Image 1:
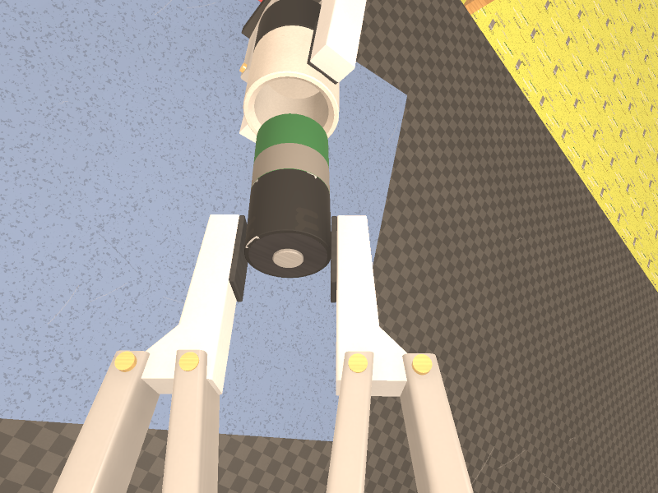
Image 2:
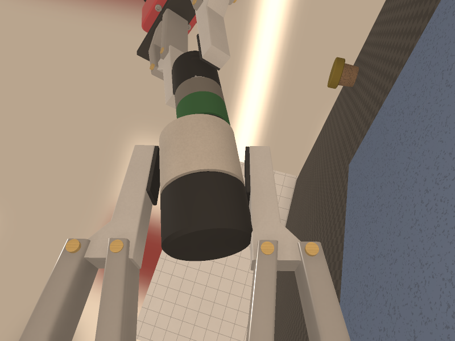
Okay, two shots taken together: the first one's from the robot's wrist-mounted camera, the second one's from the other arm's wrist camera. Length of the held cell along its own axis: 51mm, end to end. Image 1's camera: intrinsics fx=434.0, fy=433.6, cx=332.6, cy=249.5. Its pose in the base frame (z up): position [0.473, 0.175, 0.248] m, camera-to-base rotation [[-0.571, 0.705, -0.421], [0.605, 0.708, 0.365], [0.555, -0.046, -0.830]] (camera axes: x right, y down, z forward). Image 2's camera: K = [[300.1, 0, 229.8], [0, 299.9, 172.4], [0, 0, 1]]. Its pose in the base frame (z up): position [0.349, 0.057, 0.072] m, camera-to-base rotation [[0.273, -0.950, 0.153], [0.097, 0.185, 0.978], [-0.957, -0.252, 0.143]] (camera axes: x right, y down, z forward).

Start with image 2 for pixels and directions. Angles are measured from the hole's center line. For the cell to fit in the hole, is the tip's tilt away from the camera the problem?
No
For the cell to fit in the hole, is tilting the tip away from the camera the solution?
Yes
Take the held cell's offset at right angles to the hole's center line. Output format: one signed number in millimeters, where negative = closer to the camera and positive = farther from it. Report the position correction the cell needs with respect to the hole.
-4.0
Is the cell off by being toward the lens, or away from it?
Away from the lens, 4.0 mm.
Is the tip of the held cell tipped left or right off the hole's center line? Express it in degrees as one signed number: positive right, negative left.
+1
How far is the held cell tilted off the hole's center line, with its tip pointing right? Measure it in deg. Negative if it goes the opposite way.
+1
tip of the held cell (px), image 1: [292, 142]
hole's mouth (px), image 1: [291, 114]
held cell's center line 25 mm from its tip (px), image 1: [290, 193]
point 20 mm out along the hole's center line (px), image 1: [287, 153]
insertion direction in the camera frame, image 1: [0.01, -0.83, 0.56]
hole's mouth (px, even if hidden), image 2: [197, 140]
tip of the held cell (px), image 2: [204, 132]
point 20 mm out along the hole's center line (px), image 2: [193, 110]
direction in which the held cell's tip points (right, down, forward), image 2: [0.17, 0.80, -0.57]
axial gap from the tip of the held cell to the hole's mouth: 8.2 mm
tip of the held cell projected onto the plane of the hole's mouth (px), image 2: [206, 144]
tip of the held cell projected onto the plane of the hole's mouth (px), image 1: [293, 127]
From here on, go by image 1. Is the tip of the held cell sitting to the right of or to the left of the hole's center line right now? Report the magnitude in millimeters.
1.4 mm right
